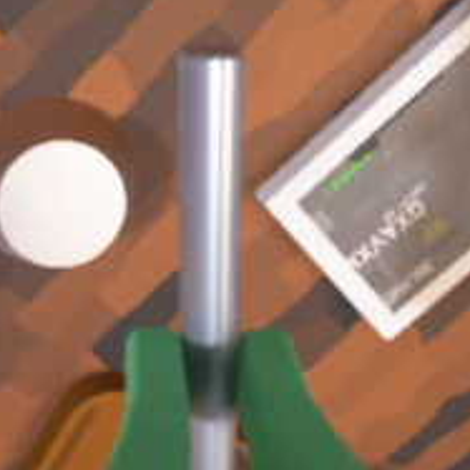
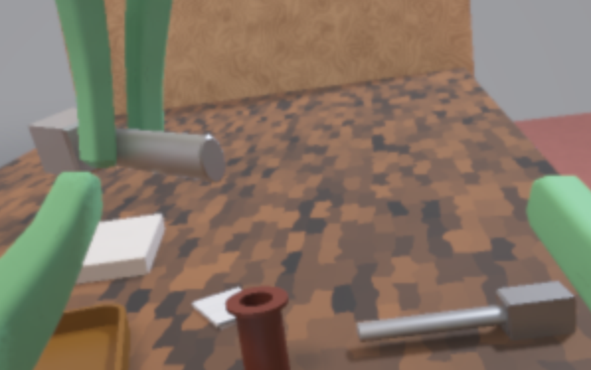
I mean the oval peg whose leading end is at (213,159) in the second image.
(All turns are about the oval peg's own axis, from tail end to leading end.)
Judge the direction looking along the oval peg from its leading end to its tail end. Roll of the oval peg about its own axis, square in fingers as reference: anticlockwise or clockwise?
anticlockwise
